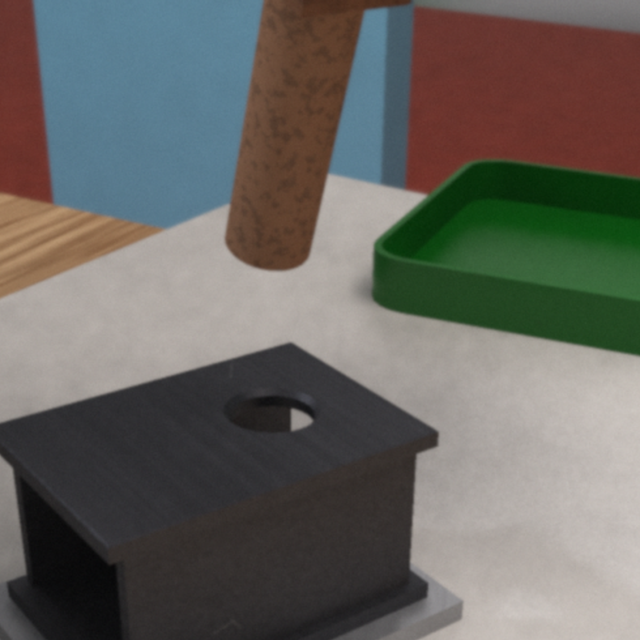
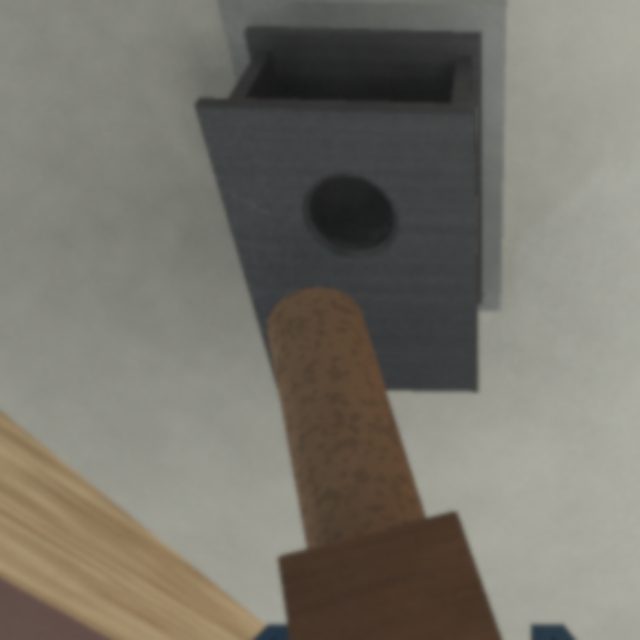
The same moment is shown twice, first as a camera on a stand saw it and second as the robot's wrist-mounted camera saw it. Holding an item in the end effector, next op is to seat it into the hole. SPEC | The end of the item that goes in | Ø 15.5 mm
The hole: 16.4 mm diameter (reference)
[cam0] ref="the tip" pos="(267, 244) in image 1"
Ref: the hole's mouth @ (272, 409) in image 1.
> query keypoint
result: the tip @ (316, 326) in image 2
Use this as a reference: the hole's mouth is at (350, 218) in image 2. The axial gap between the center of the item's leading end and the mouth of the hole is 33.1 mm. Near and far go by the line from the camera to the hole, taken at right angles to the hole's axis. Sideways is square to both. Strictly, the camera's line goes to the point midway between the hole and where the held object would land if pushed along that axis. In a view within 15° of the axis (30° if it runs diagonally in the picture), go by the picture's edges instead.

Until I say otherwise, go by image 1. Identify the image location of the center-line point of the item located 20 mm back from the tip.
(286, 147)
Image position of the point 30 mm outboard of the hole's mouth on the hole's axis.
(270, 261)
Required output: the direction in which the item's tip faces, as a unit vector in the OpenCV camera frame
[-0.21, 0.68, 0.70]
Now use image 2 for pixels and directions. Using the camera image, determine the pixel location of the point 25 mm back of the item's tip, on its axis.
(343, 434)
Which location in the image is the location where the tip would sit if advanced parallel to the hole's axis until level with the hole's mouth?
(346, 218)
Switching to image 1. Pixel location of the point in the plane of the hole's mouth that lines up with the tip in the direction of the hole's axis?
(269, 408)
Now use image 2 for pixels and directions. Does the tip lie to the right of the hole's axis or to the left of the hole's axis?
left
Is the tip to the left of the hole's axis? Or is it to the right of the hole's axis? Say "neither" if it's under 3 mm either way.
neither
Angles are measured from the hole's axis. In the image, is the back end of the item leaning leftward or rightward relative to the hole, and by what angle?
Rightward, 17.8°
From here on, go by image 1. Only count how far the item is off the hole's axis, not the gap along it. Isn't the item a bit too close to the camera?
No
